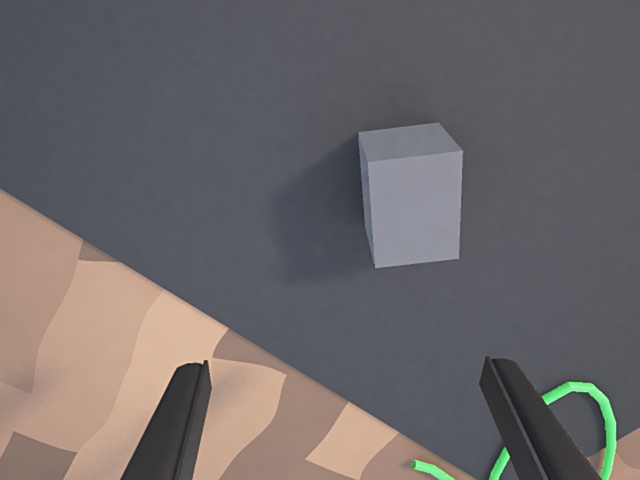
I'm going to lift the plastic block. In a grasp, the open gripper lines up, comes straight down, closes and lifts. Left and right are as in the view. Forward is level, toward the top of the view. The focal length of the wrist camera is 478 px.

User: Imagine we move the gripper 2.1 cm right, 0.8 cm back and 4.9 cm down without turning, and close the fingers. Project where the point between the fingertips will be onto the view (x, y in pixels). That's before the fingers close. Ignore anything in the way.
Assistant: (396, 281)

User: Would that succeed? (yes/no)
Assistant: no
